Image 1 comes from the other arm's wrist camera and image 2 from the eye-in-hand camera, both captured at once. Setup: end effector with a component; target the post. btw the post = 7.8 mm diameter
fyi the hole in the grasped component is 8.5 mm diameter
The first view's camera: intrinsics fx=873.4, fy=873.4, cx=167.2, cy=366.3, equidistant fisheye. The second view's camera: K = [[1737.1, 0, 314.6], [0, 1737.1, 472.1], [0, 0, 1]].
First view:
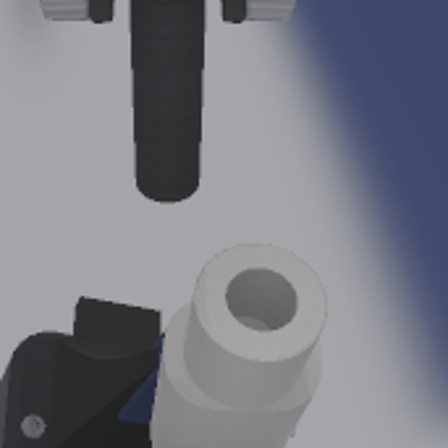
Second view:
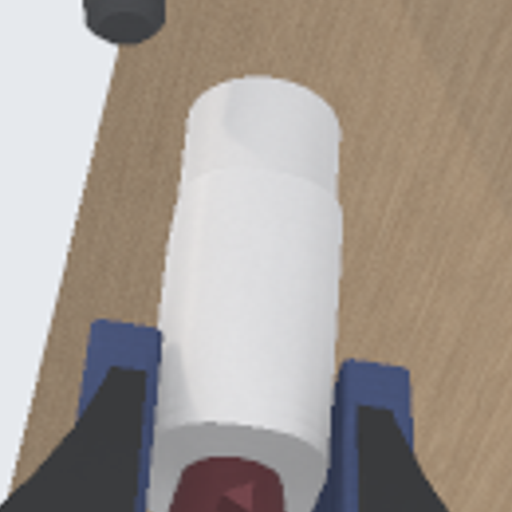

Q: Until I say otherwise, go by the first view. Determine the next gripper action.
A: Swing the component's back end 5° to the right and 8° nearer to the camera, pivoting on its leading end. Shift the component 12 mm to the left and 14 mm further from the camera. Then slide it straight on.
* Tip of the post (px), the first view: (167, 188)
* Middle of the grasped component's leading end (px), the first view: (262, 298)
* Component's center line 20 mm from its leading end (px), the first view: (236, 373)
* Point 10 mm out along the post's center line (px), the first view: (167, 242)
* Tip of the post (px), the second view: (125, 29)
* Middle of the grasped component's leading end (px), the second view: (264, 127)
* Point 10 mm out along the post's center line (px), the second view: (128, 116)
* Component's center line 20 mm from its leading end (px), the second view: (249, 285)
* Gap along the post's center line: 3 mm
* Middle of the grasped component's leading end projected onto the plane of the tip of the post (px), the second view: (262, 105)
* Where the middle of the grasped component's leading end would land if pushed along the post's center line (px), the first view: (264, 283)

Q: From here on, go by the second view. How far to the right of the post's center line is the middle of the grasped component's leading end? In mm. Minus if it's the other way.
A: 13
